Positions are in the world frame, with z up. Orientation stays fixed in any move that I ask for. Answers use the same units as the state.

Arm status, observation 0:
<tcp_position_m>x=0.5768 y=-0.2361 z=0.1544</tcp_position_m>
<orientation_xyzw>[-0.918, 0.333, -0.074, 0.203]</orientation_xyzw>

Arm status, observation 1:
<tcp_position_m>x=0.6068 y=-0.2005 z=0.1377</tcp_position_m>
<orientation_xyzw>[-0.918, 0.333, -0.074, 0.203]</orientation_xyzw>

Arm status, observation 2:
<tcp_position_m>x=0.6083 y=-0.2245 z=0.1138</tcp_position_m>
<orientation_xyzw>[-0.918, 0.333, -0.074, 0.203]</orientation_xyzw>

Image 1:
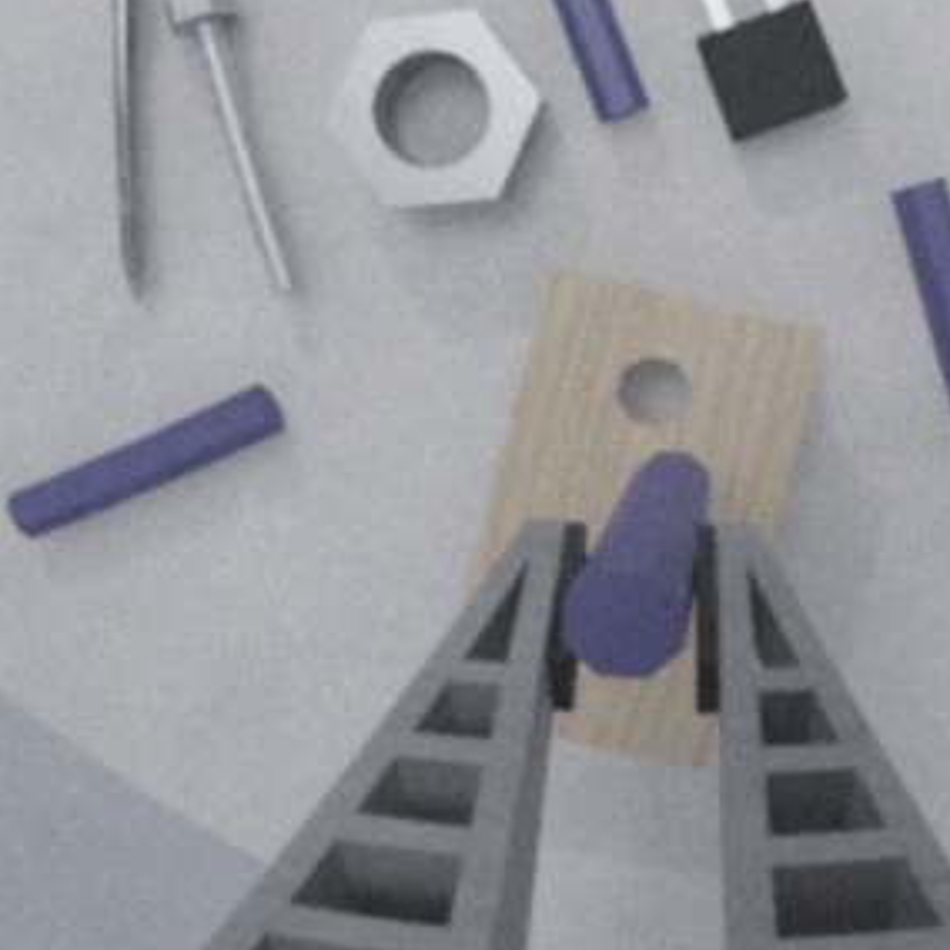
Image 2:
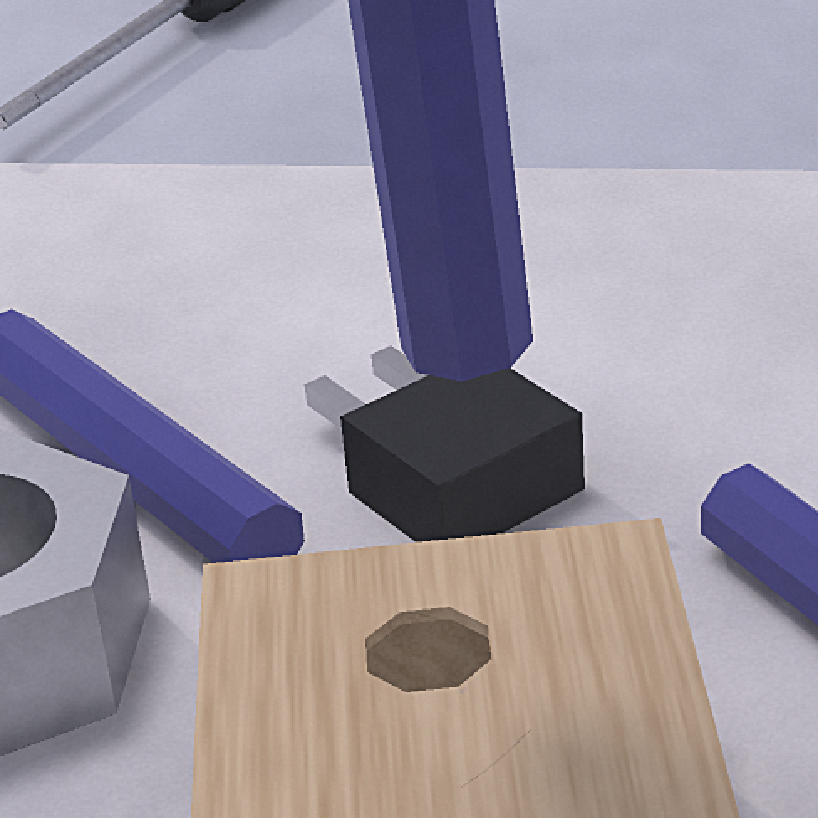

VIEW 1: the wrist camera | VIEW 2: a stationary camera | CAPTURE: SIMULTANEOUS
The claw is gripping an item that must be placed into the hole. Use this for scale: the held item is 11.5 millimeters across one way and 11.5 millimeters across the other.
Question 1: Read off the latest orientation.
[-0.918, 0.333, -0.074, 0.203]
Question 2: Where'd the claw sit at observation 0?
x=0.5768 y=-0.2361 z=0.1544
